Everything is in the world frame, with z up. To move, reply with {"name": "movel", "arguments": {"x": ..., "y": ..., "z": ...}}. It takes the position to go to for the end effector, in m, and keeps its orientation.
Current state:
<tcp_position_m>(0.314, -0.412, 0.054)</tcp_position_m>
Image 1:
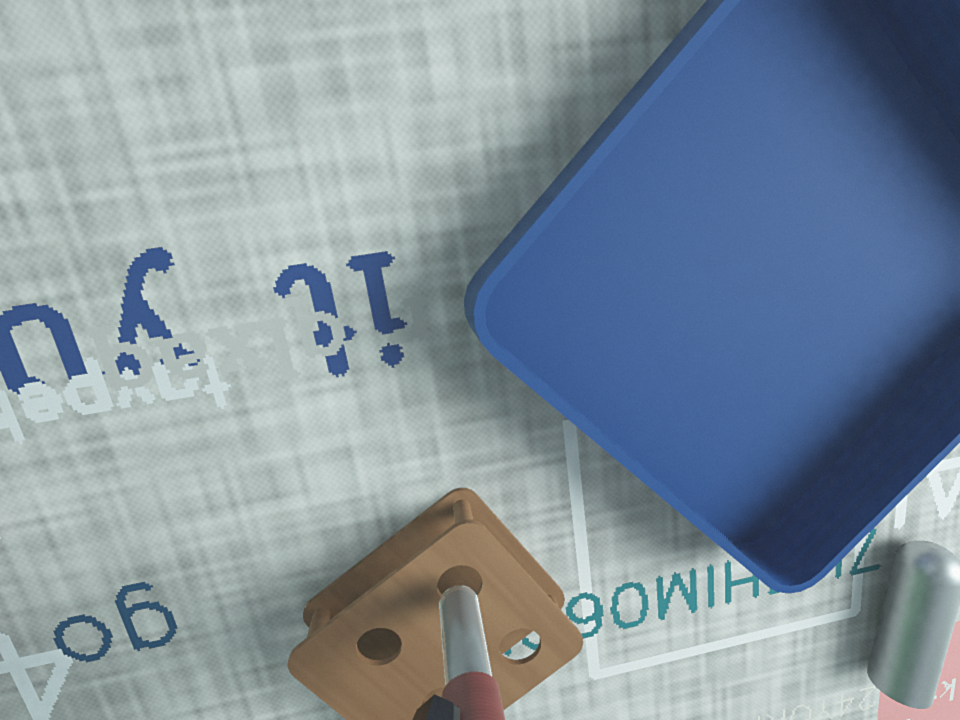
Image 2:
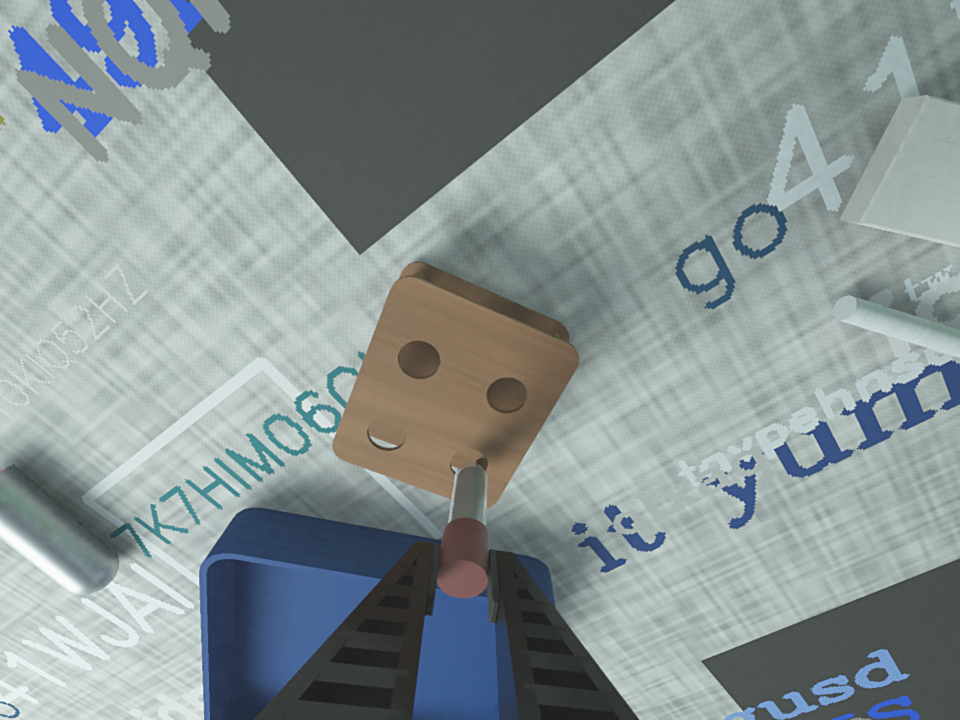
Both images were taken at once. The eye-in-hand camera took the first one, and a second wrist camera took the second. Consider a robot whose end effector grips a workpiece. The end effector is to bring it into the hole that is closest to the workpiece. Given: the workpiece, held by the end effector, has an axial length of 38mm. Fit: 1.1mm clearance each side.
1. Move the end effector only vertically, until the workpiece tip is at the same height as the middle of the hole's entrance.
{"name": "movel", "arguments": {"x": 0.314, "y": -0.412, "z": 0.049}}
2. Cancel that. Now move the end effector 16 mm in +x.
{"name": "movel", "arguments": {"x": 0.330, "y": -0.412, "z": 0.054}}
